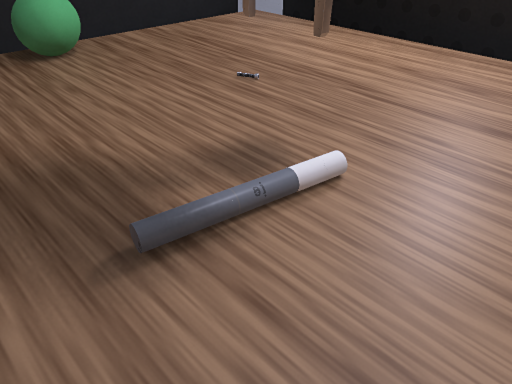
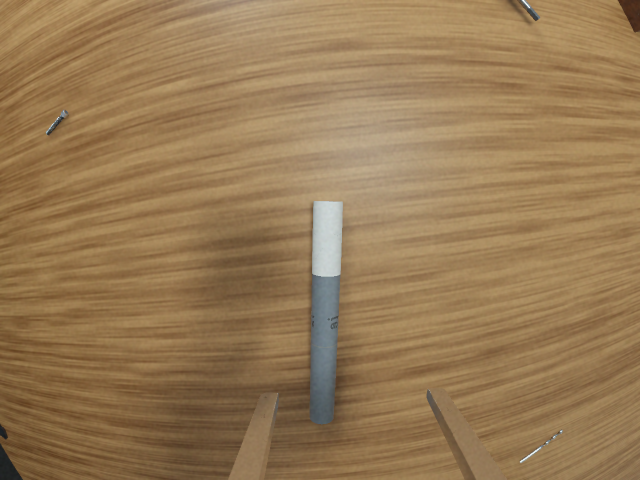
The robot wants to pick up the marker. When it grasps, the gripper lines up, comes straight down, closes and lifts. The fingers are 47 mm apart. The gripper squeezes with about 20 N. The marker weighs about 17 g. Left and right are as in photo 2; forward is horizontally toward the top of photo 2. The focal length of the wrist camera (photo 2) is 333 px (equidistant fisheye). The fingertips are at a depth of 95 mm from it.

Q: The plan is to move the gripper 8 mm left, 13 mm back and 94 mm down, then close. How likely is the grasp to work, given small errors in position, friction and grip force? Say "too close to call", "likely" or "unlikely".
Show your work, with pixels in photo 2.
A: Open fingertips: [285, 322] and [366, 322]
Their height above the table: 8 mm
Way in: clear.
The fingers overlap it by 8 mm from their tips.
Width at the pads: 15 mm
Once gripped, the pads press on it about 5° from head-on.
Weight: about 17 g
Center of mass: [324, 322], 1 mm horizontally from the middle of where it's gripped
The pads can hold that.
Answer: likely

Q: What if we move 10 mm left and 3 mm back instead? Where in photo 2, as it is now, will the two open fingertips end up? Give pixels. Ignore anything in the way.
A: [249, 404] and [396, 403]

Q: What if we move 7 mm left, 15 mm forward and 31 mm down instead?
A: [269, 317] and [391, 316]

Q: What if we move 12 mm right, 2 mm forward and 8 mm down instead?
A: [317, 379] and [453, 372]

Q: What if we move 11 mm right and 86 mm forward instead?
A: [312, 104] and [477, 113]
